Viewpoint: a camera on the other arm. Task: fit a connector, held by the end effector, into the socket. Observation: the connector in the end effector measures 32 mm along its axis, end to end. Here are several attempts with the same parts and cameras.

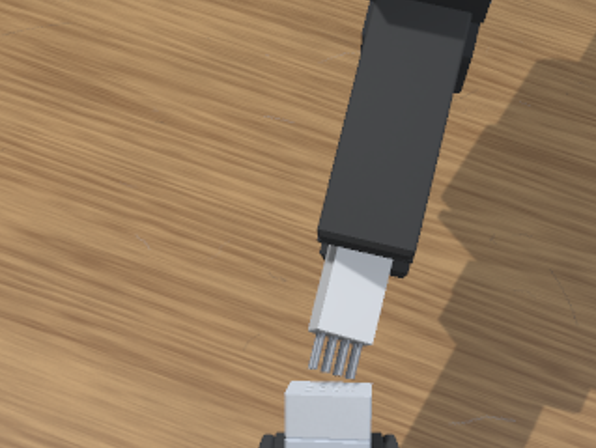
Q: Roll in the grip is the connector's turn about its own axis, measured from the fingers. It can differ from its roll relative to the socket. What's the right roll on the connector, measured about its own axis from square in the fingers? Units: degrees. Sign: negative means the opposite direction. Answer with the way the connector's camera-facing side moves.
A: 21
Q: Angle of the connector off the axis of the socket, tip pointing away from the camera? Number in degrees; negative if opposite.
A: -17
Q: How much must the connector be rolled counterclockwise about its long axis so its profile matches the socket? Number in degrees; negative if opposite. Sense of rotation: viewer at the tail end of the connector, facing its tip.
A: -21
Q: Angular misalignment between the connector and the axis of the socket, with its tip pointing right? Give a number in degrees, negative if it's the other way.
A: -13
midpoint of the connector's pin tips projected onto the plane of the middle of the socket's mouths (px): (330, 385)

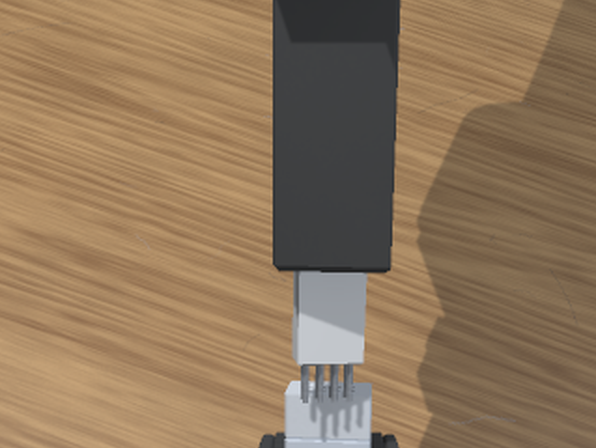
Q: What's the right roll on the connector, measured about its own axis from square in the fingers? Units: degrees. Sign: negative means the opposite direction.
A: 15
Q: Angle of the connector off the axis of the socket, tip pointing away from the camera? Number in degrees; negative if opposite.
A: 1
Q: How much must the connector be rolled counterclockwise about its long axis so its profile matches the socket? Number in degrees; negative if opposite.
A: -15
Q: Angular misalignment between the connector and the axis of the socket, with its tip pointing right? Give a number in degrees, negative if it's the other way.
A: -1
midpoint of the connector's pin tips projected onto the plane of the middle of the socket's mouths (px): (326, 401)

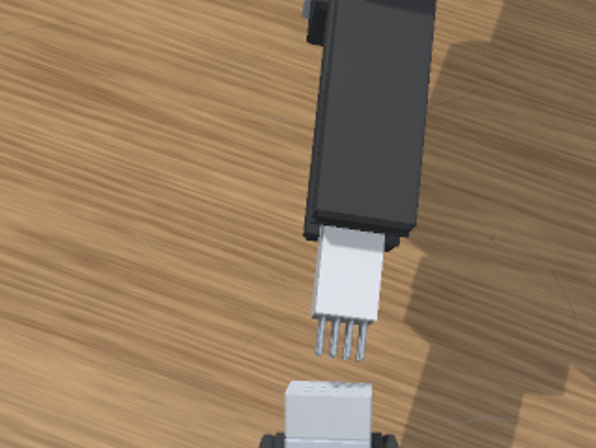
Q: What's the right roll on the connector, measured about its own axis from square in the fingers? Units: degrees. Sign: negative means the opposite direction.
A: 0
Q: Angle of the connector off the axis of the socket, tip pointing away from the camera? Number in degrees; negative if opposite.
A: -19
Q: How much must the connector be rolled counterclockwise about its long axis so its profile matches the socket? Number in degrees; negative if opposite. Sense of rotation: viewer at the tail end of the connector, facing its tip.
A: -12
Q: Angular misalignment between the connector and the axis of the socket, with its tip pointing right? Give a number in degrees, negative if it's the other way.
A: -5
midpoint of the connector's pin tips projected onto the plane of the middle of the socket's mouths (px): (338, 391)

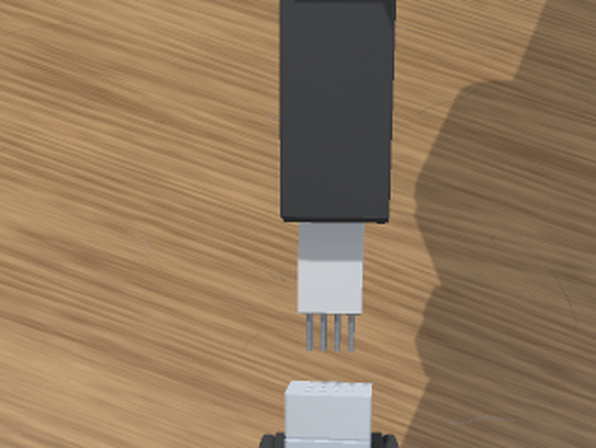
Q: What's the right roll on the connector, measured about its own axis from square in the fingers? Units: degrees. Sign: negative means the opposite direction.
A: 0
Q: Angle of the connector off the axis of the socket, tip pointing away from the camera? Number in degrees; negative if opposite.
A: 0
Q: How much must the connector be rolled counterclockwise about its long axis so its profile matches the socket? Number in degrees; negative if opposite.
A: 0
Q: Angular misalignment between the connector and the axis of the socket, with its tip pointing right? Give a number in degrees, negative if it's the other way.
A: 0
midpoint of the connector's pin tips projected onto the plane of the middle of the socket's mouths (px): (329, 388)

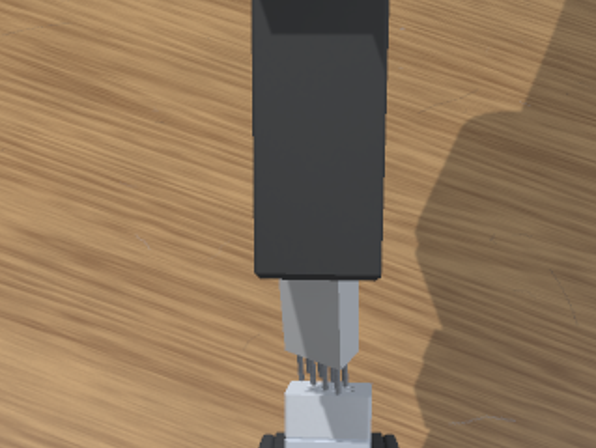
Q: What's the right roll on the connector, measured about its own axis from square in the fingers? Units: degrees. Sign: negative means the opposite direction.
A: -28
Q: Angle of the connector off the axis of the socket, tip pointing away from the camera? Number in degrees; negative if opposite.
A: 27
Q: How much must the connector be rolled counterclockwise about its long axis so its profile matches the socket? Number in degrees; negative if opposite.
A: 28
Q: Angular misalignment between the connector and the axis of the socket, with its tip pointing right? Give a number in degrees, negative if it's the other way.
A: 2
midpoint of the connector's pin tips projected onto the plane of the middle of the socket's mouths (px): (323, 394)
